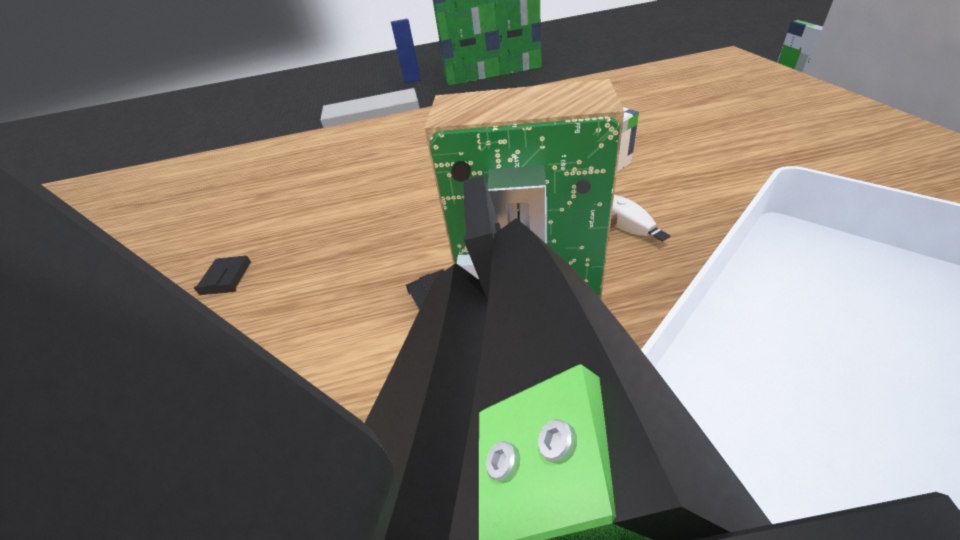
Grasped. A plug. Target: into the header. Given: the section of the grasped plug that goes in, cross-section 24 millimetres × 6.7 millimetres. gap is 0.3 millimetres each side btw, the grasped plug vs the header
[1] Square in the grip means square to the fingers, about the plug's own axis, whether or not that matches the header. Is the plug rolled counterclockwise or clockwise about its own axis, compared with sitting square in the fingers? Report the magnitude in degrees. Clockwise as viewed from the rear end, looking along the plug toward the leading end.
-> clockwise, 28.4 degrees

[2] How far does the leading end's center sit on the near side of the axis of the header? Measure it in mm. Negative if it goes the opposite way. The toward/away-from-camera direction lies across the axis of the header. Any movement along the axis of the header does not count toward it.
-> 13

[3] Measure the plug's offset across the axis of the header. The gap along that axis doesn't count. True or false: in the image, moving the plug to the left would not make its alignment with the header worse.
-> False

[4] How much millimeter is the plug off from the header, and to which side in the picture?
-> 12 mm to the left

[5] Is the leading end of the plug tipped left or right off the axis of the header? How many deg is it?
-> left, 6.8 degrees

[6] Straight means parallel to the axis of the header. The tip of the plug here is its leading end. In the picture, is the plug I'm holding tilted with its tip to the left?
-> Yes

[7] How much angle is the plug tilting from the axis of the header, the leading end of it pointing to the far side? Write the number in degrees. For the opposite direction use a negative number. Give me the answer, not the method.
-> 1.2

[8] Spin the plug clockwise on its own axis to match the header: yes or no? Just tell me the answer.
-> yes
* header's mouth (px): [519, 232]
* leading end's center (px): [483, 209]
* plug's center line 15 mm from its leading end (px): [486, 238]
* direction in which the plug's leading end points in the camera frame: [-0.06, -0.67, 0.74]
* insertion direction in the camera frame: [0.06, -0.68, 0.73]
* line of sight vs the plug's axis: 34.2 degrees
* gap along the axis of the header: 6 mm
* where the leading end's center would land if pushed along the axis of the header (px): [484, 199]
